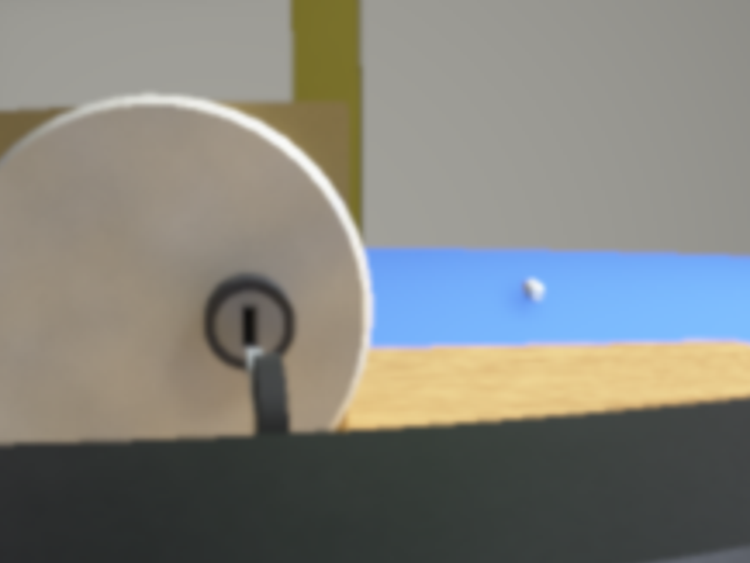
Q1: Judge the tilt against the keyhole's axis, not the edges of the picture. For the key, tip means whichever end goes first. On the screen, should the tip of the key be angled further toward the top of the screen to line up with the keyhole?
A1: Yes
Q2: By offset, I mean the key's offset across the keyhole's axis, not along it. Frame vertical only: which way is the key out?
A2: Toward the bottom
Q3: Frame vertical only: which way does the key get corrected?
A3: Toward the top
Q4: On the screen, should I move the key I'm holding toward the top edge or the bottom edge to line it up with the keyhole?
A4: top
